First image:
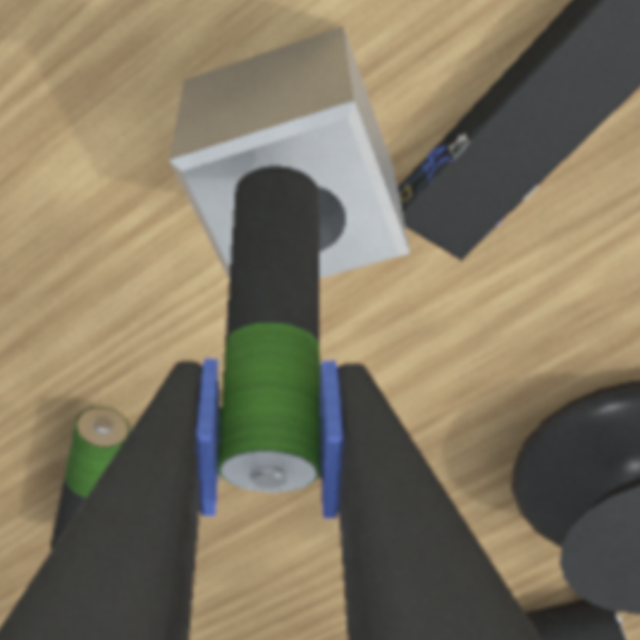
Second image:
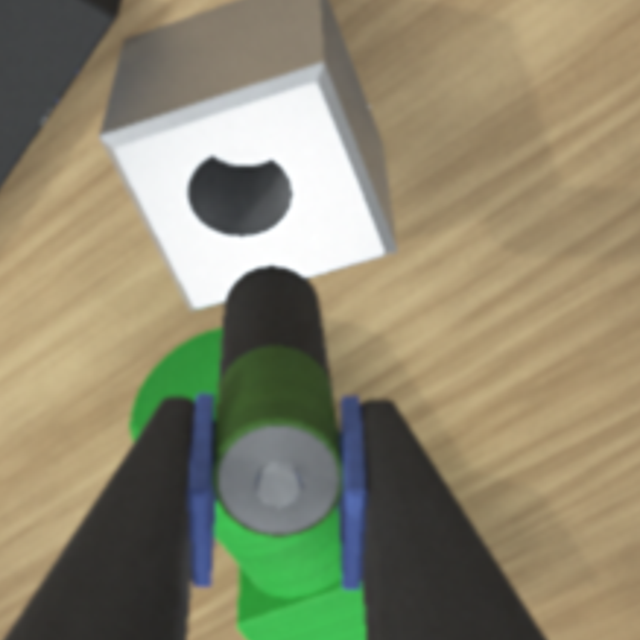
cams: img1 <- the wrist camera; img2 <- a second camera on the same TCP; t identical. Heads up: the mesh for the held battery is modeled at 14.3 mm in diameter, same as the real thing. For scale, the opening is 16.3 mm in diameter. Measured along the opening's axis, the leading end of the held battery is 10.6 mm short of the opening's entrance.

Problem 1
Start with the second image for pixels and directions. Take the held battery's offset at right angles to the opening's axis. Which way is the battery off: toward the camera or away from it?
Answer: Away from the camera, 13 mm.

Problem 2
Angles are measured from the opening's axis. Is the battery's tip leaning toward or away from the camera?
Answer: It's leaning away from the camera.

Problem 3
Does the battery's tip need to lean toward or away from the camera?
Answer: It needs to lean toward the camera.
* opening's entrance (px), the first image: (302, 220)
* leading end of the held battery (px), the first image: (276, 191)
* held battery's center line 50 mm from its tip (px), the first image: (268, 472)
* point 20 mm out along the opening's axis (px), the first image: (305, 287)
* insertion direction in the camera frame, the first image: [0.03, -0.54, 0.84]
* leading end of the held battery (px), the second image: (271, 308)
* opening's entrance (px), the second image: (240, 194)
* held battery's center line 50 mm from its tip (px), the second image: (278, 480)
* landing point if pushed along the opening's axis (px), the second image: (272, 265)
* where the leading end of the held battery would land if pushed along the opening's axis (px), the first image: (276, 159)

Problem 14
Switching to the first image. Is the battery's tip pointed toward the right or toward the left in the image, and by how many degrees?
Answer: Toward the right, 2°

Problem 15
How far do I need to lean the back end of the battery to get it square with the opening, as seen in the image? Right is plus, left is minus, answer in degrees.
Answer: 2°
